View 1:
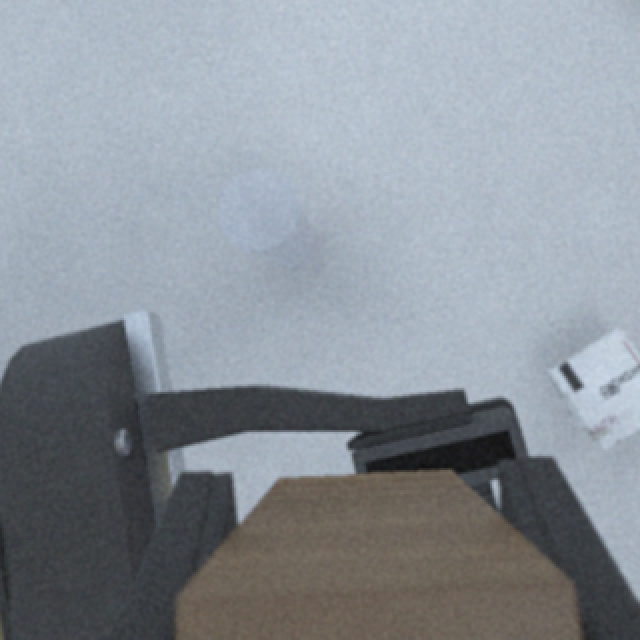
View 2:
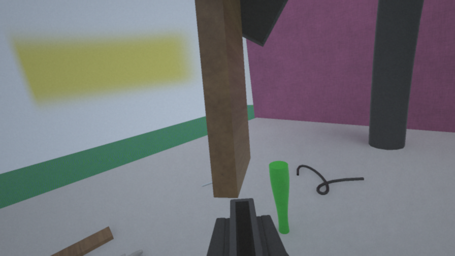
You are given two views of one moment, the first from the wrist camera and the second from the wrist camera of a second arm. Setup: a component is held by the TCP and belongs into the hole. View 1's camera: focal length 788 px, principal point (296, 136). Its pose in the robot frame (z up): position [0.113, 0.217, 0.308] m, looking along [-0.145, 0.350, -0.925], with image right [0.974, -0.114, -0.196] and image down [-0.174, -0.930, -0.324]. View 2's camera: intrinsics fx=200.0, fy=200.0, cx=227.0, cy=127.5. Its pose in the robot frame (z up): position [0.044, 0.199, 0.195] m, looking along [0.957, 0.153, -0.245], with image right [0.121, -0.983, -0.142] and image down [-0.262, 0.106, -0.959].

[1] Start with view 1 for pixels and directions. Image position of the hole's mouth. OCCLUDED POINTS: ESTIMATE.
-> (440, 461)
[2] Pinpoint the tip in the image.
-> (365, 491)
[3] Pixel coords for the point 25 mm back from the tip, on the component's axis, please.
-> (367, 516)
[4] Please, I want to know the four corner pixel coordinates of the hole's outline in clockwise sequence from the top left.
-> (364, 462), (508, 429), (518, 461), (372, 494)
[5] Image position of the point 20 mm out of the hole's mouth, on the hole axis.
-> (437, 475)
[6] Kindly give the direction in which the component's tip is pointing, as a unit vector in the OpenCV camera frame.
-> [0.08, 0.30, 0.95]
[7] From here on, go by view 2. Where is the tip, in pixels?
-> (236, 173)
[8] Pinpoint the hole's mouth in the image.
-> (243, 224)
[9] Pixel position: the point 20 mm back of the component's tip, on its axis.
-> (230, 102)
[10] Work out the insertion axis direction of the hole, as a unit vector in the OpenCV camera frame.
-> [0.09, 0.96, 0.26]
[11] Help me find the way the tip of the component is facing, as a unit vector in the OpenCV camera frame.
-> [0.08, 0.99, 0.14]
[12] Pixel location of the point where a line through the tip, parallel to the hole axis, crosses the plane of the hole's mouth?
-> (242, 251)
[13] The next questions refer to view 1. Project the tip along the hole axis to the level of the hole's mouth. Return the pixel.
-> (380, 470)
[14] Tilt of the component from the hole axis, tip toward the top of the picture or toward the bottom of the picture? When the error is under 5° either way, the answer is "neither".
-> neither
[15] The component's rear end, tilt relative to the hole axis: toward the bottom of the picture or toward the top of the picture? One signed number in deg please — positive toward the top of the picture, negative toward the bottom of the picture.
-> 1
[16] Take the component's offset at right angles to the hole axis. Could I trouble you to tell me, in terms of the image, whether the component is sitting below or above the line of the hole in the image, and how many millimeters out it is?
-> Below, 1.7 mm
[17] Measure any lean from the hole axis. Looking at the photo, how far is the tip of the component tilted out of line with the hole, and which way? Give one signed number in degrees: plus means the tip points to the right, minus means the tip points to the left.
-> -7°
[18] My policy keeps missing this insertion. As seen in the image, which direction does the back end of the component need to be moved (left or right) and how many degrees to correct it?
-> Left, 7 degrees
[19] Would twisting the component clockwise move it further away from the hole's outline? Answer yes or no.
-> Yes
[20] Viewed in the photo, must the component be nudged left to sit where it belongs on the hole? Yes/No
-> No
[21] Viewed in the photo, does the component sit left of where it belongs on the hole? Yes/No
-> Yes
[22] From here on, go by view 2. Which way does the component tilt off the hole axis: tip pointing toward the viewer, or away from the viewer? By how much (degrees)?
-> 7° toward
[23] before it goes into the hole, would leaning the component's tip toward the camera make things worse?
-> yes
